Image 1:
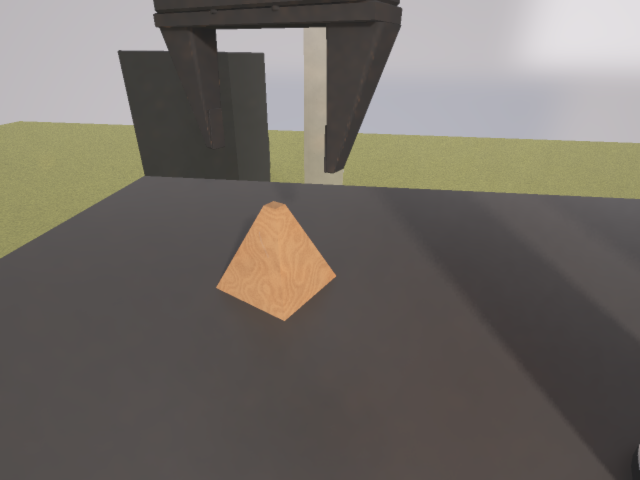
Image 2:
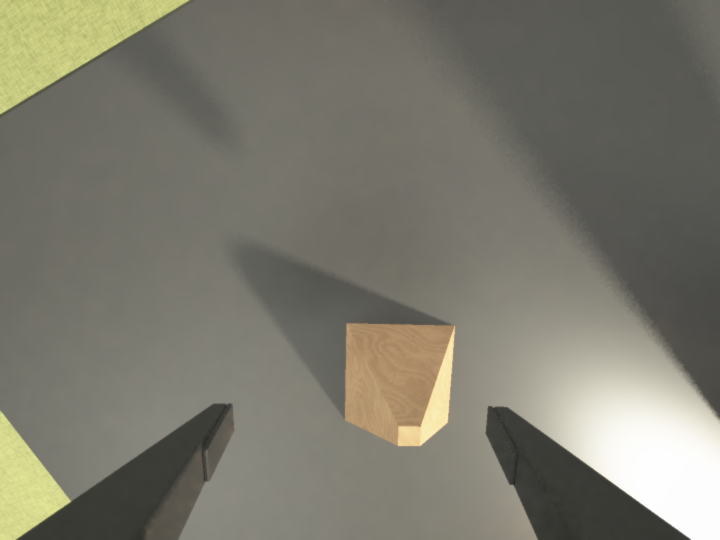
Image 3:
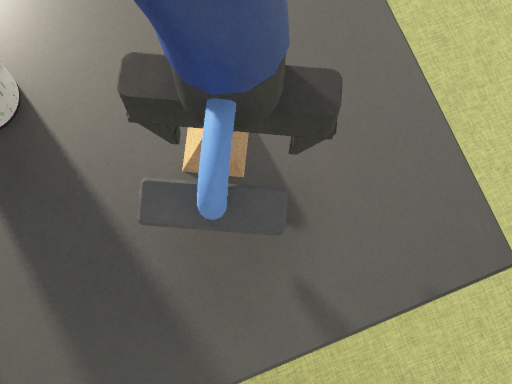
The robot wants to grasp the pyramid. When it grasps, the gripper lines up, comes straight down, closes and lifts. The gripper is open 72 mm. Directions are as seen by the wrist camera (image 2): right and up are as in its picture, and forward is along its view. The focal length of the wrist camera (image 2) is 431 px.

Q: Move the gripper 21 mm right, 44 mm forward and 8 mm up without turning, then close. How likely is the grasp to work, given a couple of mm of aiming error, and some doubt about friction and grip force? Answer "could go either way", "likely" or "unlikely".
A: likely

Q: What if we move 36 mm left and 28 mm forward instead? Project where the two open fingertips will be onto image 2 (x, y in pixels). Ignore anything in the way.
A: (154, 389) and (360, 391)

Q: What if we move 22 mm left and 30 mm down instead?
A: (156, 521) and (409, 524)

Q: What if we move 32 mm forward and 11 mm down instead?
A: (259, 418) and (460, 420)

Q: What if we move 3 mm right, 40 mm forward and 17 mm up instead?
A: (272, 336) and (463, 338)
